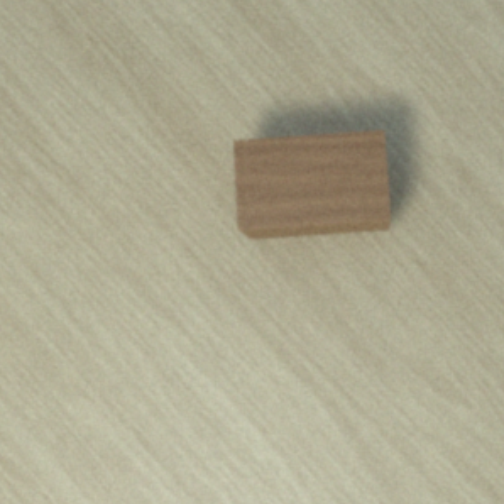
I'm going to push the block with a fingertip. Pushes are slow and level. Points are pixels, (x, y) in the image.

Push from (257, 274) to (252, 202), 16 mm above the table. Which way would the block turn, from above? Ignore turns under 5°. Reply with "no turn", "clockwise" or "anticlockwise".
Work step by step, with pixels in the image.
In the image, it goes mostly up.
The center of mass is at (314, 187).
The push's line passes left of the center of mass.
Pushing up, left of the center of mass, turns it clockwise.
Answer: clockwise
